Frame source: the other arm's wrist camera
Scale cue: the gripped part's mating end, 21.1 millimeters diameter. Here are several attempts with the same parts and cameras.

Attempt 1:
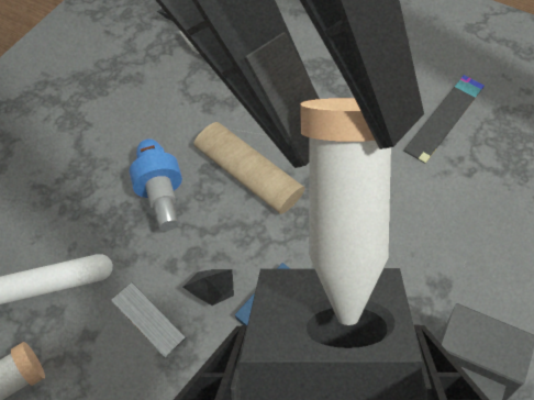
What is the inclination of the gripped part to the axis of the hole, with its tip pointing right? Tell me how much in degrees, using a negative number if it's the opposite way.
0
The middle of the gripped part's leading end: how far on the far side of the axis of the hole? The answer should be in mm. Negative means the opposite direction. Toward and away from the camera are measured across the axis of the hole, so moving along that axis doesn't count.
-0.4
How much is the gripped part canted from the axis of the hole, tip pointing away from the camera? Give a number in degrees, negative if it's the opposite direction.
-4
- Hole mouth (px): (346, 320)
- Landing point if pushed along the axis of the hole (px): (348, 321)
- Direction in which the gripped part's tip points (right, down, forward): [0.00, 0.98, 0.22]

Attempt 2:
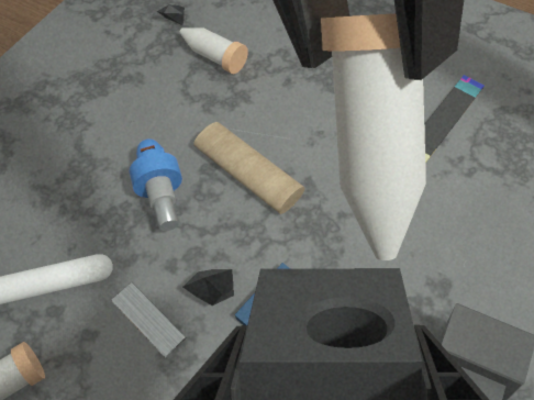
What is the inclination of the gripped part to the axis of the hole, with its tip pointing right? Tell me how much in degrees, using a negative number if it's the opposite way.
3
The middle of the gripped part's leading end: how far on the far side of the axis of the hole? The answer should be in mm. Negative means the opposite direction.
-7.3
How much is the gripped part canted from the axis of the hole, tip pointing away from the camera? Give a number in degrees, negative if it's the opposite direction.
-4
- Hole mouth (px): (346, 320)
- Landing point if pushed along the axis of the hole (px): (384, 336)
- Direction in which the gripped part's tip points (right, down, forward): [0.06, 0.97, 0.22]

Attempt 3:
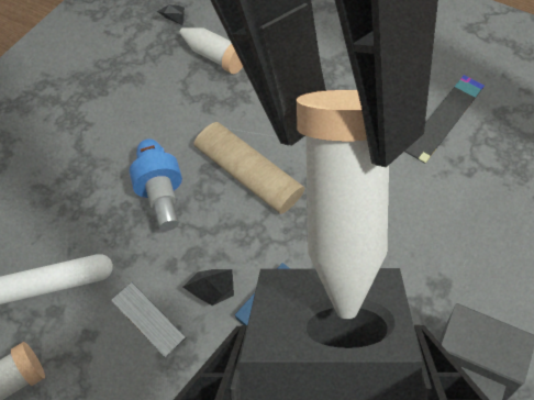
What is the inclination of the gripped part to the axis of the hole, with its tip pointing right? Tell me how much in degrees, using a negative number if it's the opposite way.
0
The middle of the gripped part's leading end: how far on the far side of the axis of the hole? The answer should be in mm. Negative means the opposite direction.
0.0
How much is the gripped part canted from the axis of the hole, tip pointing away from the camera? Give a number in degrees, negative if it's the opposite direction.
0
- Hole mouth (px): (346, 320)
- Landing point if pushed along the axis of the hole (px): (346, 320)
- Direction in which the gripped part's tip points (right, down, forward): [0.01, 0.96, 0.29]

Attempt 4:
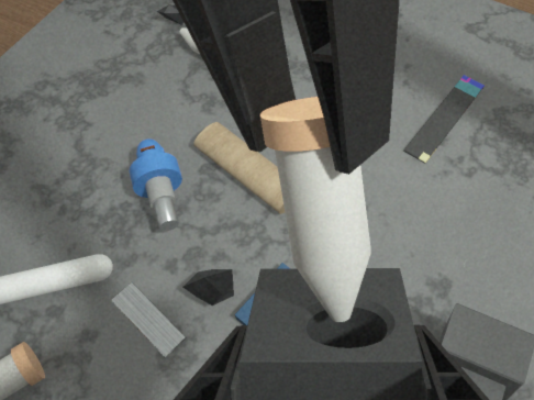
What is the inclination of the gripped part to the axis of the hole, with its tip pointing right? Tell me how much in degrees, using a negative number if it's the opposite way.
7
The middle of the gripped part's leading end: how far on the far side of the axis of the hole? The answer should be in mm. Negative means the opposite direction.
1.3
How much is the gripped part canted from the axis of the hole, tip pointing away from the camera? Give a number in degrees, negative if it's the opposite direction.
1
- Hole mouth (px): (346, 320)
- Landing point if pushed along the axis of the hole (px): (340, 318)
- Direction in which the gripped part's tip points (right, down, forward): [0.13, 0.95, 0.29]
